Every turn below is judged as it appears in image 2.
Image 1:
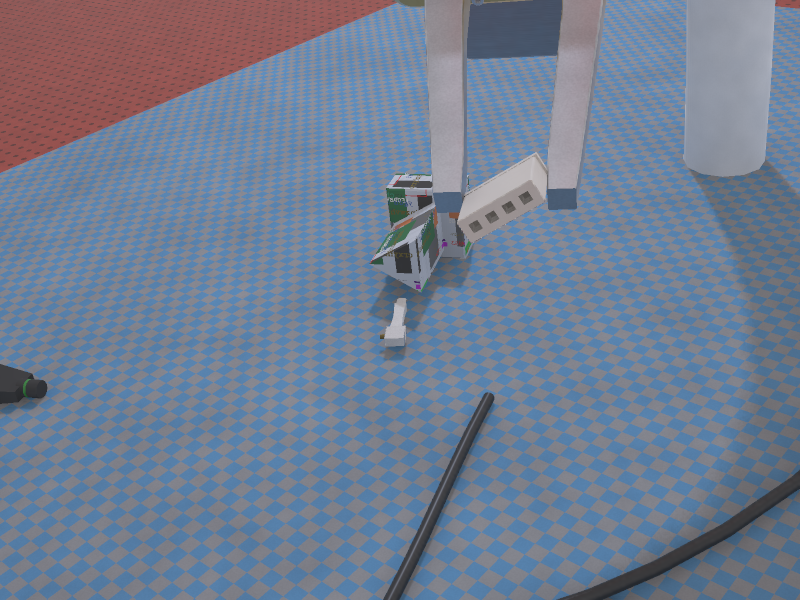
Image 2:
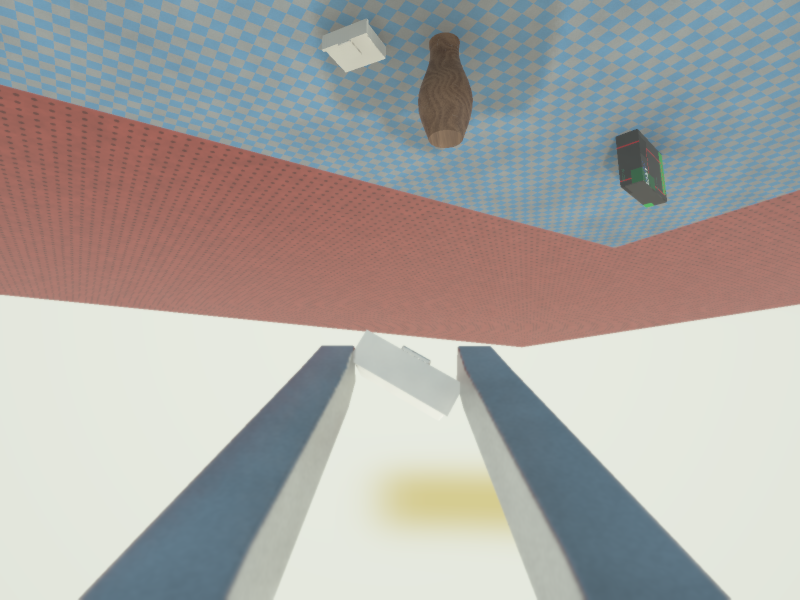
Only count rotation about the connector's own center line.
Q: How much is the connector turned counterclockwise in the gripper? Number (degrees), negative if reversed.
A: -30
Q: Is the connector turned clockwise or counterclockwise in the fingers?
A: clockwise
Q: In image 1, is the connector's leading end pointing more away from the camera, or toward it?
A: toward
